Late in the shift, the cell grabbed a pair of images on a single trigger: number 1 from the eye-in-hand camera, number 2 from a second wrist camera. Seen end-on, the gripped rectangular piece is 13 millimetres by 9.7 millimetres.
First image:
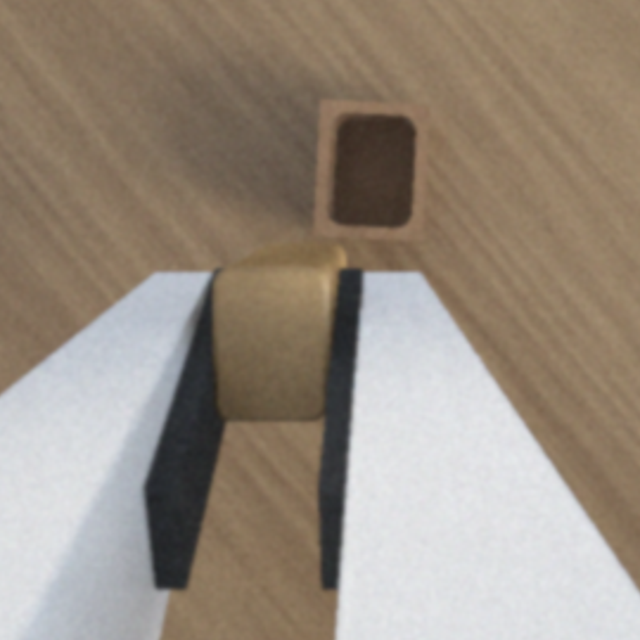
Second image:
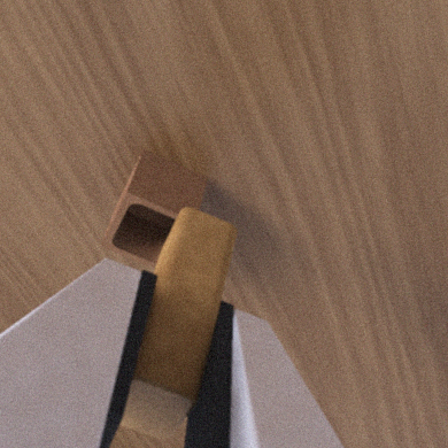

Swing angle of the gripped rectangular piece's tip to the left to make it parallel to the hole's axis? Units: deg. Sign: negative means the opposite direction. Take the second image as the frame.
1
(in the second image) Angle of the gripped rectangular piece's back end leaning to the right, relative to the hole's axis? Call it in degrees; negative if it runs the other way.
-1
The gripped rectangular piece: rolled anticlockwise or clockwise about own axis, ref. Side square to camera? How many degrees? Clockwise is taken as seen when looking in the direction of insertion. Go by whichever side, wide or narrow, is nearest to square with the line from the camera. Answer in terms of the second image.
Clockwise, 9 degrees
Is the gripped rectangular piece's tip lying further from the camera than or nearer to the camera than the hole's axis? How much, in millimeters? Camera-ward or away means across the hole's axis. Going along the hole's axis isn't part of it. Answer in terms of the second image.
Nearer, 14 mm
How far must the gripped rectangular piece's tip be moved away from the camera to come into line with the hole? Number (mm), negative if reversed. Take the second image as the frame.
14
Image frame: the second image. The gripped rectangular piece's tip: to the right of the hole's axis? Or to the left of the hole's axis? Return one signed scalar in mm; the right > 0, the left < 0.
9
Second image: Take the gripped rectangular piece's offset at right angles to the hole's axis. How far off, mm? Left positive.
-9 mm
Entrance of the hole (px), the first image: [371, 170]
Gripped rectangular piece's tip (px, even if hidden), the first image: [303, 299]
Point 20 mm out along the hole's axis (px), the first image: [363, 164]
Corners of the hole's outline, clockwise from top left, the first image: [331, 111], [417, 116], [411, 229], [325, 224]
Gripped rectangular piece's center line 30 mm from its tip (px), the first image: [274, 340]
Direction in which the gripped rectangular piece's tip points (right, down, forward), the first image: [0.00, -0.02, 1.00]
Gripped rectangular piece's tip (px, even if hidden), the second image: [199, 239]
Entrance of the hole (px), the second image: [146, 234]
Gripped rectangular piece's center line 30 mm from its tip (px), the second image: [153, 394]
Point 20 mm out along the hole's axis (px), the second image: [117, 319]
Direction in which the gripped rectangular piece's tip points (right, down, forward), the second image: [0.16, -0.69, 0.71]
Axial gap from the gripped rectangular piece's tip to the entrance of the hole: 10 mm
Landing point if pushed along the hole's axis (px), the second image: [210, 198]
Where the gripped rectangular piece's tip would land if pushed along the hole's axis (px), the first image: [311, 292]
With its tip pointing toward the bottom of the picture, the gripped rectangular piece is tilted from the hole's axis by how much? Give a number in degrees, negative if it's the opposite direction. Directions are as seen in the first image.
-2
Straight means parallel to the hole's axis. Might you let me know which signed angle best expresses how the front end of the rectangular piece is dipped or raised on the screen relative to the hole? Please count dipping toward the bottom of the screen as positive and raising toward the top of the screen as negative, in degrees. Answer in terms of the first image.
-2°
